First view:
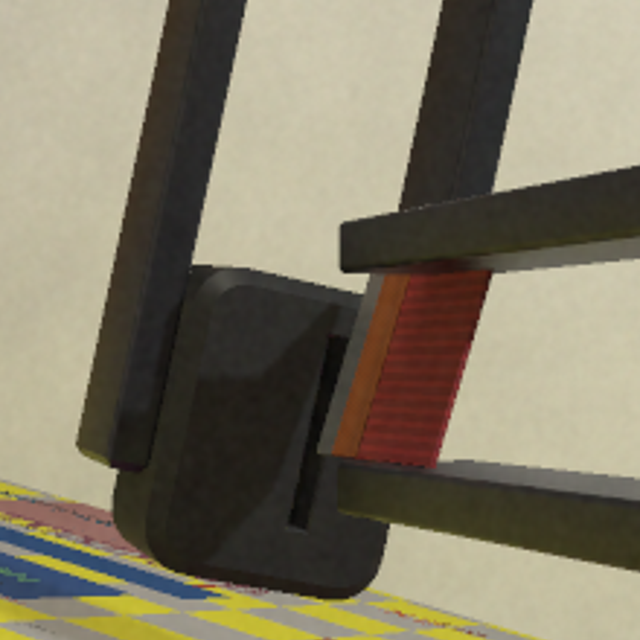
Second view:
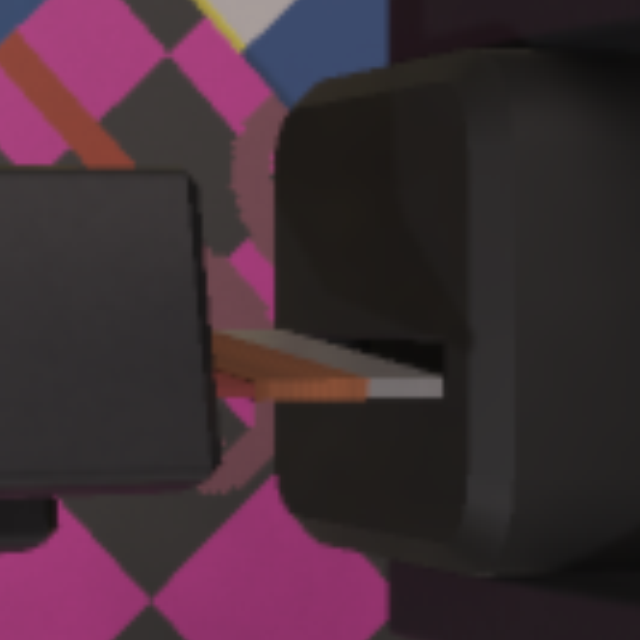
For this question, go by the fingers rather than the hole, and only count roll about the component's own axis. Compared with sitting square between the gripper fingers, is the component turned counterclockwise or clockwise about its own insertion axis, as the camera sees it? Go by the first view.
Clockwise
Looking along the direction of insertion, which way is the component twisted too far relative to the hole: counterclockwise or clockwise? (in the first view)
clockwise
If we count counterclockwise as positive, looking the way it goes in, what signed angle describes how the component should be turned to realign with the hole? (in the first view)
6.5°
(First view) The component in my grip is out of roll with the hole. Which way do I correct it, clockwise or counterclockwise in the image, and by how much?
Counterclockwise, by 6.5°.
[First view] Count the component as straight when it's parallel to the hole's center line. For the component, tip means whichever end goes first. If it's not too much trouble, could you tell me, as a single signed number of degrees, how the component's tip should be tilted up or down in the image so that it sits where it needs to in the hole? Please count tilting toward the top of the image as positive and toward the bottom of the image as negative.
+4.4°
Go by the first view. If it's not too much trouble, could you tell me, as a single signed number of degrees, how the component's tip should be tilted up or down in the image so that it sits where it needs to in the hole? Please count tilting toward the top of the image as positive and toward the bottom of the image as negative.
+4.4°
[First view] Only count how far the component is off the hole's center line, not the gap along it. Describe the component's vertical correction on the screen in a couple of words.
Move it down
